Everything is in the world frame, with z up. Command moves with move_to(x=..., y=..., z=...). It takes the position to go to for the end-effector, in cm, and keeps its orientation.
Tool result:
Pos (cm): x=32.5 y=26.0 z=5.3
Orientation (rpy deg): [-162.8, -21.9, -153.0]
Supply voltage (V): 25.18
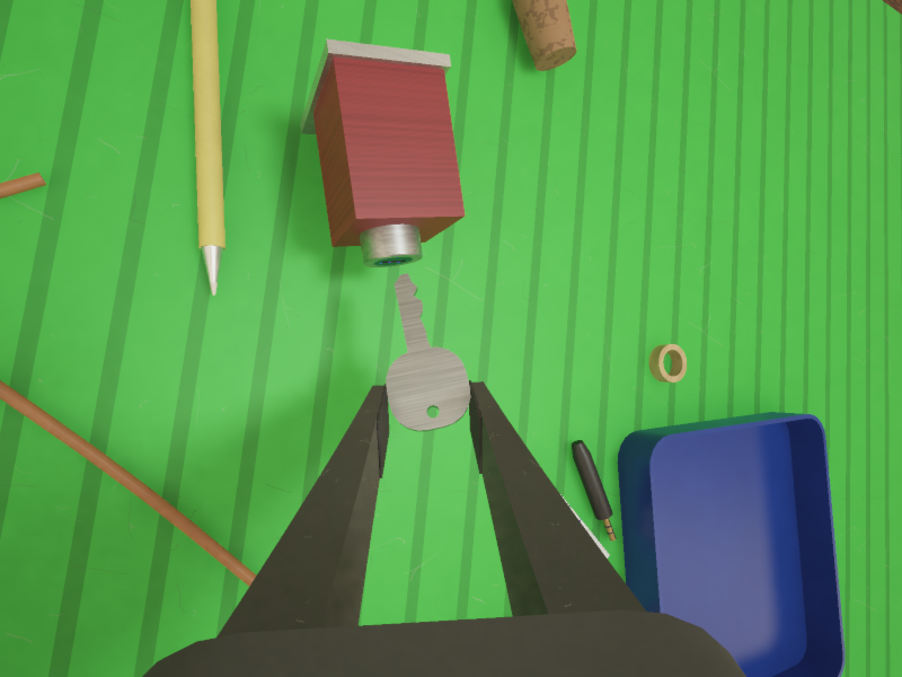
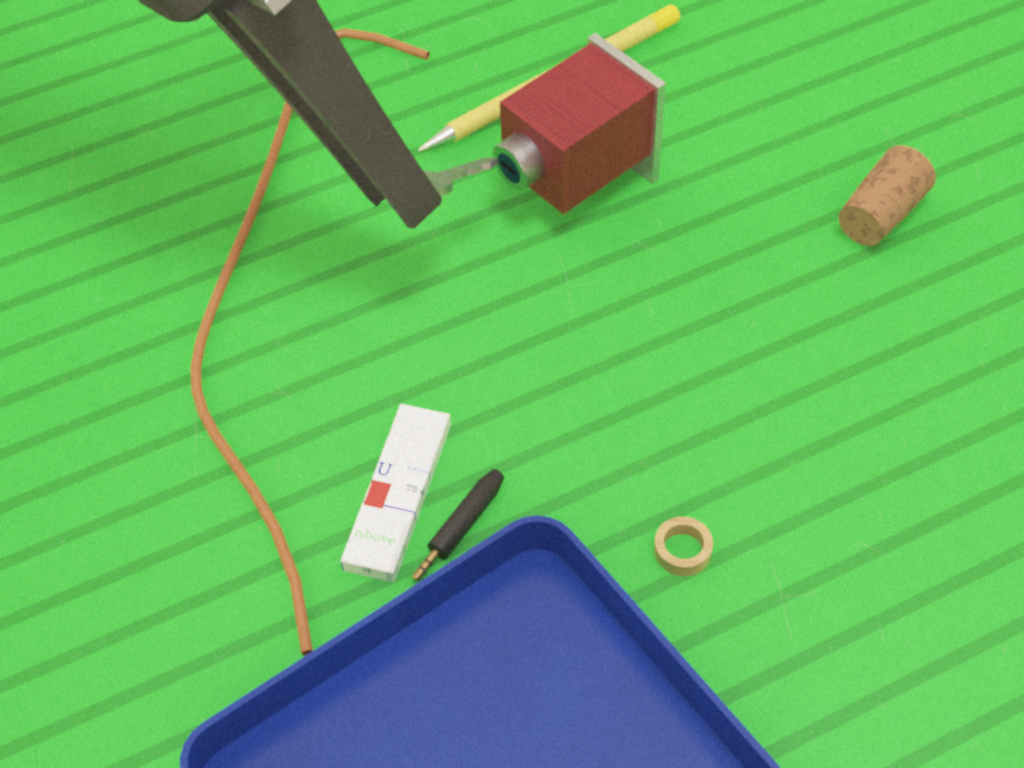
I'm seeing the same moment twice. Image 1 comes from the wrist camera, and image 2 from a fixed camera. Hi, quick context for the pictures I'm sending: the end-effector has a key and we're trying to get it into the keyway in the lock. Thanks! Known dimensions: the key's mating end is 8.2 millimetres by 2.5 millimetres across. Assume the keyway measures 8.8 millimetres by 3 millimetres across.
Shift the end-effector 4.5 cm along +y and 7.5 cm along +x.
move_to(x=40.0, y=30.5, z=5.3)
